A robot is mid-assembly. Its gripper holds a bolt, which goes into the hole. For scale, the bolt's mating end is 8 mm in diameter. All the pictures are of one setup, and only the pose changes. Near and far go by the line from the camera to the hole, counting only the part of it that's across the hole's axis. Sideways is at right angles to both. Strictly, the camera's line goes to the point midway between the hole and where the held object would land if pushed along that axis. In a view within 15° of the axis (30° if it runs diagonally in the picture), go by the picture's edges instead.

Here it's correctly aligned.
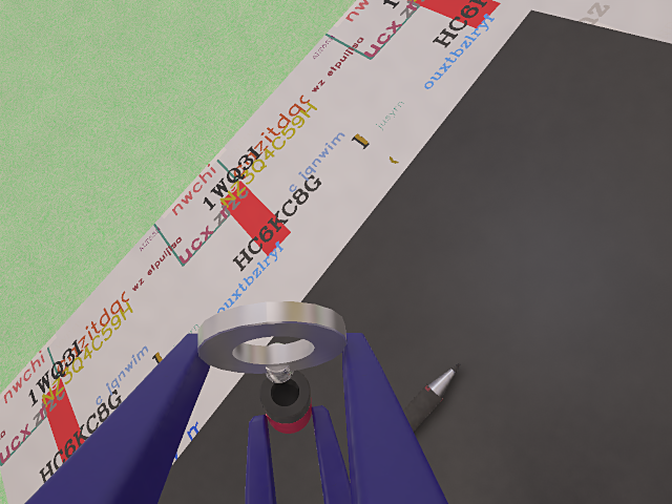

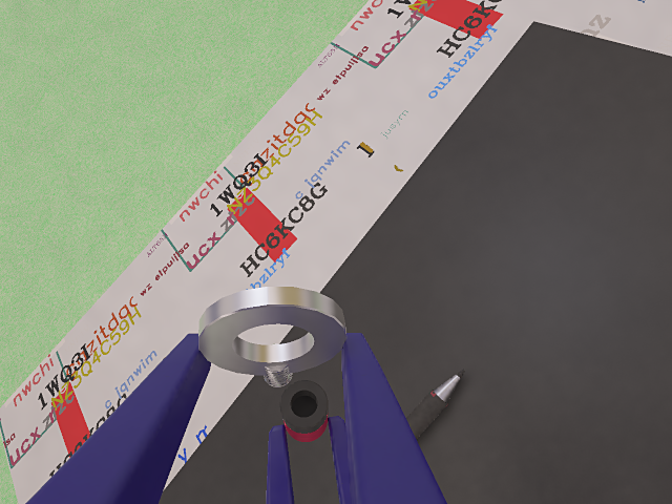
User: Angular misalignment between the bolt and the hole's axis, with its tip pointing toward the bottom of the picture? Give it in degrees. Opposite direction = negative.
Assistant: 7.6
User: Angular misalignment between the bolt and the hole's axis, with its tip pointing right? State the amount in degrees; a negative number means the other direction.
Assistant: -0.6
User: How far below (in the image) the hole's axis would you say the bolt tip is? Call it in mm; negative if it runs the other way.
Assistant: 0
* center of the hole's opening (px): (304, 403)
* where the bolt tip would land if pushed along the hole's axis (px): (285, 404)
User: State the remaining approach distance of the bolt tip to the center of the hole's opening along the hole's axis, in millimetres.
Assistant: Hard to tell when looking along the axis: roughly 26 to 45 mm. A side view would help.

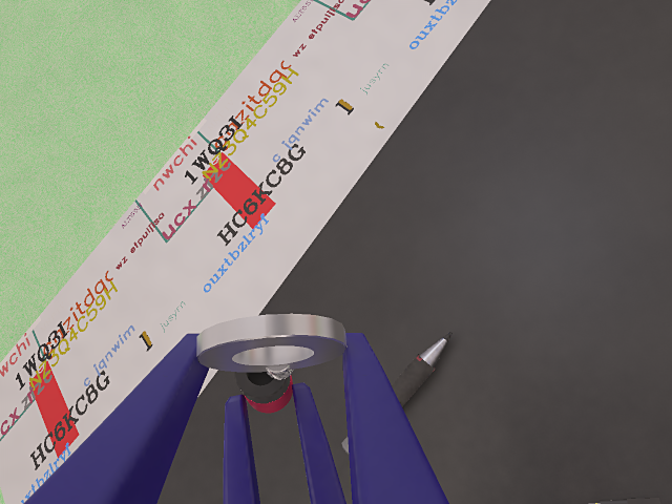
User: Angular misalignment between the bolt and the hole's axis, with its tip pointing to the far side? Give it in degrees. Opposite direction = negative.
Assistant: 2.7
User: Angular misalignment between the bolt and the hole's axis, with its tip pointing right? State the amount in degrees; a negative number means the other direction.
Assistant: 1.3
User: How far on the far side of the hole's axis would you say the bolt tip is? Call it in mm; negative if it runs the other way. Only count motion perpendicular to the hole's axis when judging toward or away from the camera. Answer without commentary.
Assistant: -3
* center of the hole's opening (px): (261, 370)
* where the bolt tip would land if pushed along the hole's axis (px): (282, 373)
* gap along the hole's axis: 9 mm

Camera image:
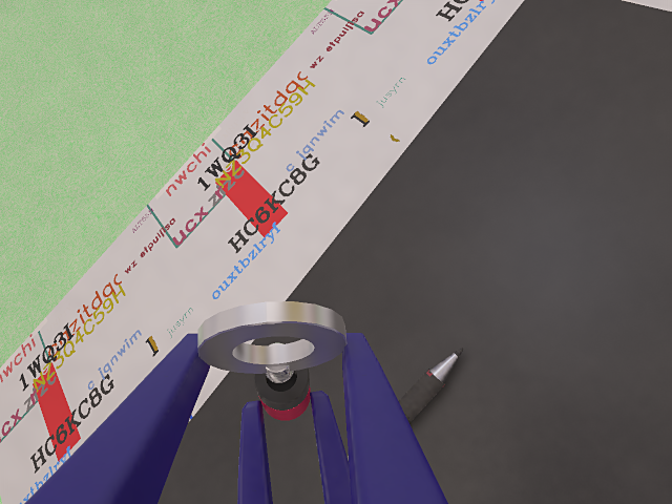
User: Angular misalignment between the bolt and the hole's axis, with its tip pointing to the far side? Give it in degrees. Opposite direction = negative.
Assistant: -1.5
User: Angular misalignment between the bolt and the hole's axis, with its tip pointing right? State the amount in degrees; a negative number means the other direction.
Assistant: 0.0
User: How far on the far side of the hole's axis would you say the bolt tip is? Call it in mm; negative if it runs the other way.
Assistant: 0
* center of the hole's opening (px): (281, 375)
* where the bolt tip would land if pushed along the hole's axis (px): (281, 376)
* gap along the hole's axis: 7 mm

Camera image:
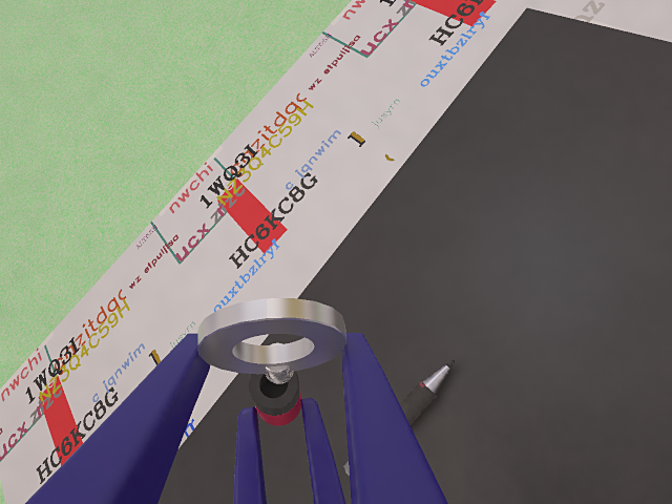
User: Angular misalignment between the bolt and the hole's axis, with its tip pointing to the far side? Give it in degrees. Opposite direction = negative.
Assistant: -1.5
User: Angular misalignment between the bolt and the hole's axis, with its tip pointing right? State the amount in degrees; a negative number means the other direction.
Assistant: -0.5
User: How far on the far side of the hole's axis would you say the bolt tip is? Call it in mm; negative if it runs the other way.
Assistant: -4
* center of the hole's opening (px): (273, 383)
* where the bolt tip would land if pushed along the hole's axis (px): (284, 392)
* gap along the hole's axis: 23 mm

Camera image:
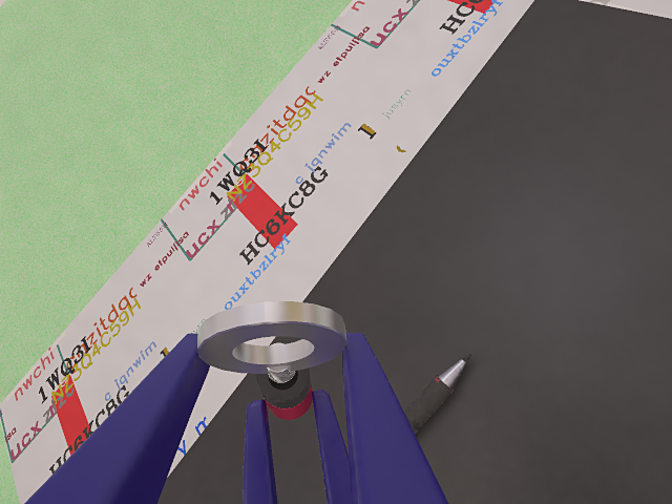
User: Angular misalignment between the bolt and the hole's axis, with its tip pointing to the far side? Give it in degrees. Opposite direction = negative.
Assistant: 0.0
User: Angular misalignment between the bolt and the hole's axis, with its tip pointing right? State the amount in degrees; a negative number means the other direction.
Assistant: 0.0
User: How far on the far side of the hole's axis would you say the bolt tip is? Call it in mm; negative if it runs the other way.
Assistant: -3
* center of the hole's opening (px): (283, 375)
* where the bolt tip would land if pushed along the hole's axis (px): (286, 383)
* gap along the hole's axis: 14 mm

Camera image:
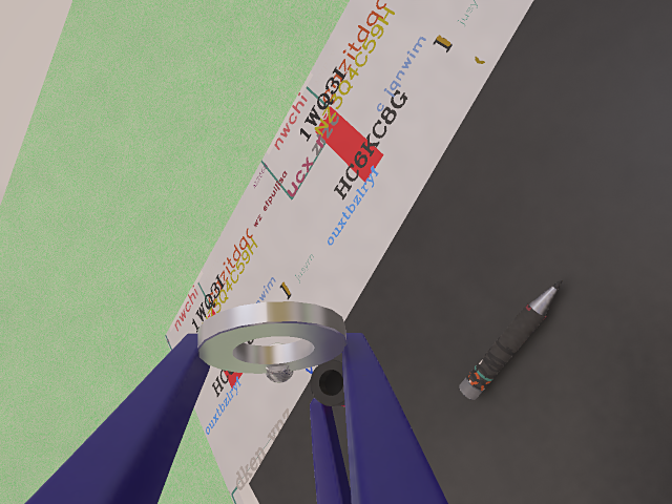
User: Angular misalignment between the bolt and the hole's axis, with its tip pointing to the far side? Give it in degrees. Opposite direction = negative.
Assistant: 14.7
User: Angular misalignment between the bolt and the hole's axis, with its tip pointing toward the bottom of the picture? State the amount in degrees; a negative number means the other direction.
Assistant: 15.8
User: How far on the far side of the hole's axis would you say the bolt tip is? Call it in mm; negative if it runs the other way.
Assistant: 1
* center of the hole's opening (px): (331, 382)
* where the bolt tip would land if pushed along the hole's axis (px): (327, 378)
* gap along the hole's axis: 45 mm
